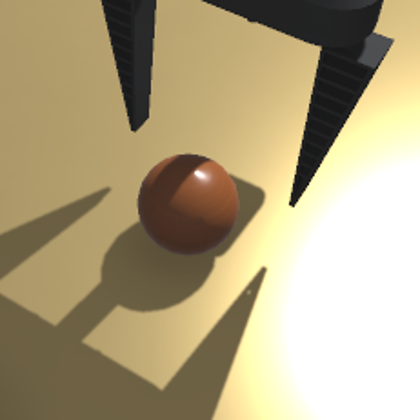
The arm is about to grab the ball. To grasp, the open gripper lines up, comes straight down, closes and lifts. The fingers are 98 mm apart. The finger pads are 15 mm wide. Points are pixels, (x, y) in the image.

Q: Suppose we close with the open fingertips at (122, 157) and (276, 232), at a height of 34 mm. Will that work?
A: Yes.
